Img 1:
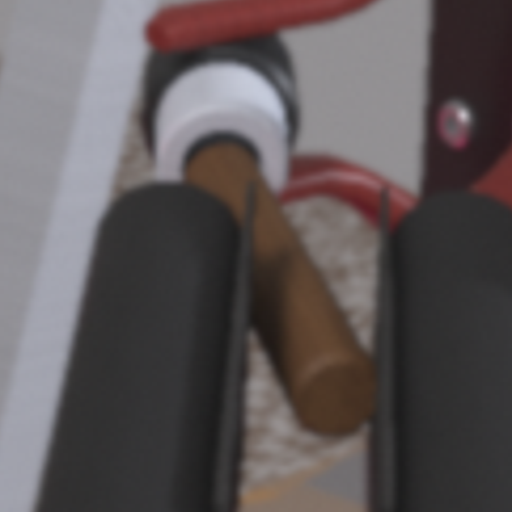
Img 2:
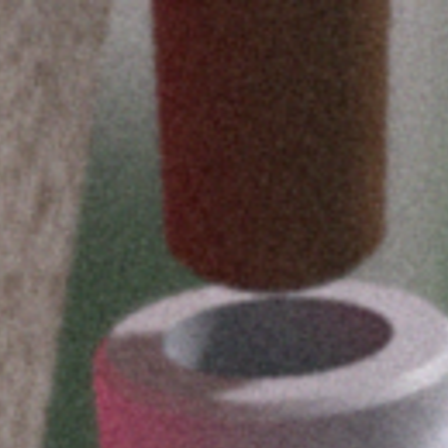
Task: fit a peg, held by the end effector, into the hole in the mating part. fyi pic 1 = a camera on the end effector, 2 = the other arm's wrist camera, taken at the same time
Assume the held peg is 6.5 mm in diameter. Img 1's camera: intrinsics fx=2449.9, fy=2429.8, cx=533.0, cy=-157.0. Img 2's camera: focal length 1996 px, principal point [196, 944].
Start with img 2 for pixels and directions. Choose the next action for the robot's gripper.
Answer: Tilt the peg's rear end 9.9° to the far side, pivoting on its tip. Then push it straight in.
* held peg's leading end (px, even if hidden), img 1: [221, 178]
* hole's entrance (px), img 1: [222, 168]
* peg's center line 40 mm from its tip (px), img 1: [329, 381]
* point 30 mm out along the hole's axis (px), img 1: [228, 314]
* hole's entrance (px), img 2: [277, 335]
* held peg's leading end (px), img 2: [275, 249]
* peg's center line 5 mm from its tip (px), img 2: [271, 79]
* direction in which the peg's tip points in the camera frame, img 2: [0.05, 0.69, 0.72]
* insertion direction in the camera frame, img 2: [0.06, 0.80, 0.59]
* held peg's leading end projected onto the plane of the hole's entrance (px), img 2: [278, 333]
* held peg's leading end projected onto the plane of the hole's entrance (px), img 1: [220, 167]
